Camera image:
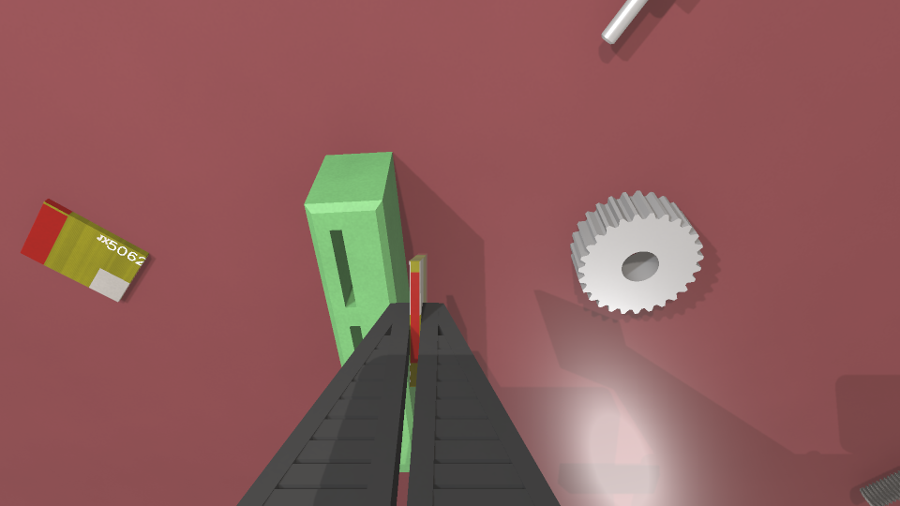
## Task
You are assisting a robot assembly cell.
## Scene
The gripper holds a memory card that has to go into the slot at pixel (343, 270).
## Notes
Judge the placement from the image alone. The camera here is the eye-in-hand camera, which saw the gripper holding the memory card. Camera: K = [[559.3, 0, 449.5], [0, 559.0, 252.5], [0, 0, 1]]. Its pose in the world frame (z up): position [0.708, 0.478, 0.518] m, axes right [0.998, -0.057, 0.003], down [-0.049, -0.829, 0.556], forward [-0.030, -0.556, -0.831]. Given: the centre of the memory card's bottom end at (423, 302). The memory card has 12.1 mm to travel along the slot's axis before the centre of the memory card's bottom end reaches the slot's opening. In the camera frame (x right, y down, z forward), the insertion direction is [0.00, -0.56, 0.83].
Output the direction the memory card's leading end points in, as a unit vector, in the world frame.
[-0.03, -0.52, -0.85]
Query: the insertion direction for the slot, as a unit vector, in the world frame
[0.00, 0.00, -1.00]
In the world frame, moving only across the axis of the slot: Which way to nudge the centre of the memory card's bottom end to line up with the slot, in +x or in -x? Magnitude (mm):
-x, 21.2 mm
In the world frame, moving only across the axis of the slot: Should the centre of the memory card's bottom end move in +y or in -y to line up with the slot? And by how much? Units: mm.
+y, 2.1 mm
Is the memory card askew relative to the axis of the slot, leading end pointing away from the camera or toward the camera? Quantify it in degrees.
Away, 30.8 degrees
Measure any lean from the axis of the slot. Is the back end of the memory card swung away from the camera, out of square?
No
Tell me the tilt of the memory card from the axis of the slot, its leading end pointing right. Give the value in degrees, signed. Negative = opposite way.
5.9
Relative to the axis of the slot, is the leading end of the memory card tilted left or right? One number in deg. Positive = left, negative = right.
-5.9
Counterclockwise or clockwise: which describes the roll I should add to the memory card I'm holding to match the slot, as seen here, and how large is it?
Counterclockwise, 3.3°.
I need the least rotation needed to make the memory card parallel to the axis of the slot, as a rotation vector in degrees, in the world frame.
[31, -2, 0]
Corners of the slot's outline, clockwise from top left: (329, 230), (341, 229), (356, 307), (345, 307)
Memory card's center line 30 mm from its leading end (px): (415, 322)
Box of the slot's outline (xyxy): [329, 229, 356, 307]
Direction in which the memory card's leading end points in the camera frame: [0.00, -0.04, 1.00]
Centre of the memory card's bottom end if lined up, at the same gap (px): (335, 299)
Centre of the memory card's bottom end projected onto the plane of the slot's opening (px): (424, 273)
